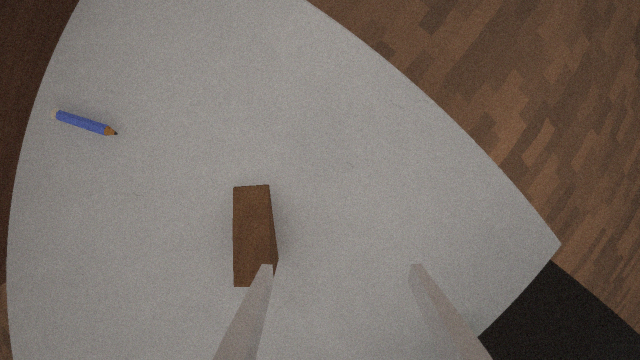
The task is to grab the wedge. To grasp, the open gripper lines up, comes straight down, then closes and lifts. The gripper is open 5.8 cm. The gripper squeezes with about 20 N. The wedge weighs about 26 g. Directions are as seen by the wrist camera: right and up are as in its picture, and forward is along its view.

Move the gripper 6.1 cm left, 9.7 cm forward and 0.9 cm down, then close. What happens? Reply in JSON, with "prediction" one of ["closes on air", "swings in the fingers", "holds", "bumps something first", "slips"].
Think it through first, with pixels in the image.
Open fingertips: [214, 242] and [288, 245]
Their height above the table: 2.3 cm
Way in: clear.
The fingers overlap it by 0.9 cm from their tips.
Width at the pads: 2.8 cm
Once gripped, the pads press on it about 5° from head-on.
Weight: about 26 g
Center of mass: [254, 242], 0.2 cm horizontally from the middle of where it's gripped
The pads can hold that.
Answer: {"prediction": "holds"}
